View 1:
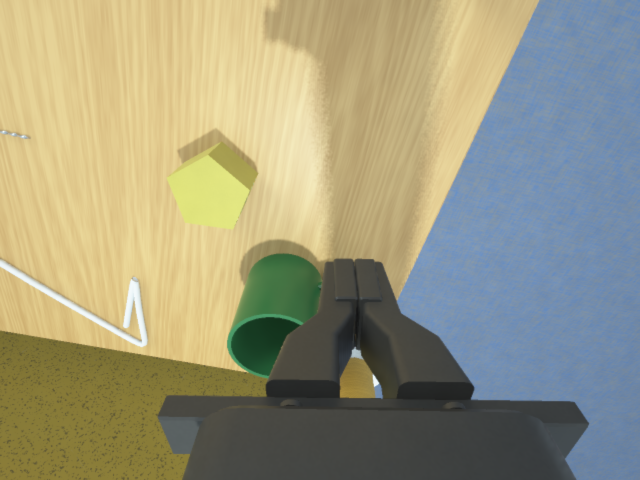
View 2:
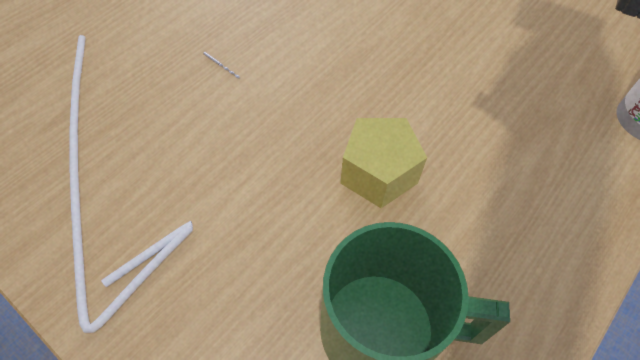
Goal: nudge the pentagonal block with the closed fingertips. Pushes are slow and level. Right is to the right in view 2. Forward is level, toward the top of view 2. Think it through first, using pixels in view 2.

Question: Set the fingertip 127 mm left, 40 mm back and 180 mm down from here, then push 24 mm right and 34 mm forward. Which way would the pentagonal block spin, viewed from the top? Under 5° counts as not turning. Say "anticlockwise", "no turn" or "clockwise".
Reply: Center of mass: [381, 160]
Path: [362, 228] to [390, 190]
Looking along the push, its line passes 20 mm right of the center of mass.
Pushing on the right turns it counterclockwise.
Answer: anticlockwise
